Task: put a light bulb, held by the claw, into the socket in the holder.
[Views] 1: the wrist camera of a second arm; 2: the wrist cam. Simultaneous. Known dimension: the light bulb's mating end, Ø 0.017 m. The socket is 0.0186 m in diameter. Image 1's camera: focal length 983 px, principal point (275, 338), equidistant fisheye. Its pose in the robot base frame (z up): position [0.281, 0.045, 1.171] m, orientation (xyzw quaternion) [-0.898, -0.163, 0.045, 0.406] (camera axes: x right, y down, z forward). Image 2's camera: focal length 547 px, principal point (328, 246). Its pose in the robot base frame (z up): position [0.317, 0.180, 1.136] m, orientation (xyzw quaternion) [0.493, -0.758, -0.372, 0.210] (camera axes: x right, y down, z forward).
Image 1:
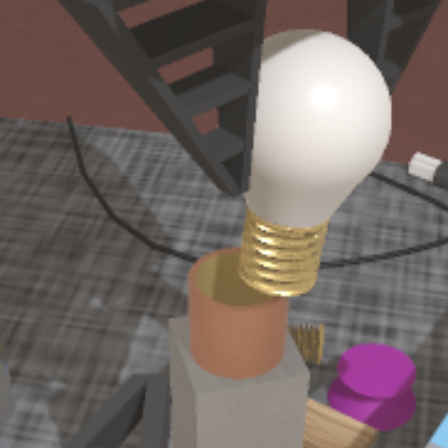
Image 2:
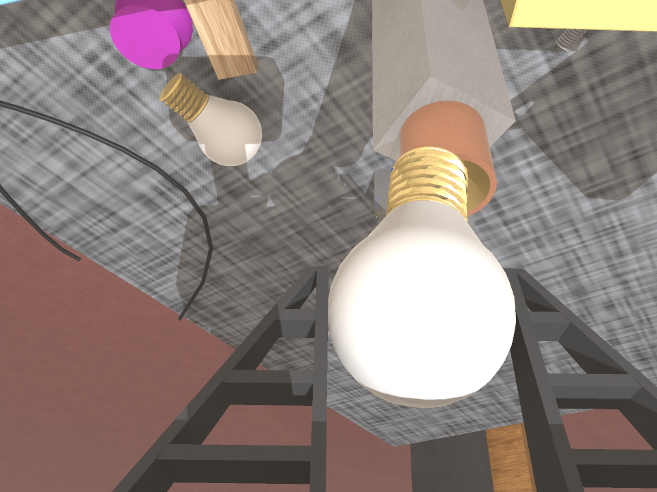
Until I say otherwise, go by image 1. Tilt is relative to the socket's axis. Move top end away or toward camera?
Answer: toward
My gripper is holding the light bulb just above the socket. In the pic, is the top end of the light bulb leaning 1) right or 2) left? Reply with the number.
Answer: 1
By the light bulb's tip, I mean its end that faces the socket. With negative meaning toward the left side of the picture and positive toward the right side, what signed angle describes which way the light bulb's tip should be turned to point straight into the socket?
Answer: +5°
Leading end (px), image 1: (277, 275)
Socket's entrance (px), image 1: (239, 277)
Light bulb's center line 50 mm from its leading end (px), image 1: (315, 52)
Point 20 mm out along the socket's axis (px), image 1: (242, 198)
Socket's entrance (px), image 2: (448, 189)
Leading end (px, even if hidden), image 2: (428, 174)
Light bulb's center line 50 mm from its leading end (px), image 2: (414, 378)
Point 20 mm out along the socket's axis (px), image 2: (457, 257)
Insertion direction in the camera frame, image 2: [0.05, -0.77, 0.64]
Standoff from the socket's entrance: 1 mm
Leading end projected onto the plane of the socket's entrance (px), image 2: (428, 170)
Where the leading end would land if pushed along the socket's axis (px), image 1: (276, 279)
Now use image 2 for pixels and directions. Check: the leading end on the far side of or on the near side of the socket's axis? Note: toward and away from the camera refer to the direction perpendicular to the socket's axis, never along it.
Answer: Near side
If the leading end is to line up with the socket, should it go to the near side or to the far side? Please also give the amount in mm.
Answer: Far side, 7 mm
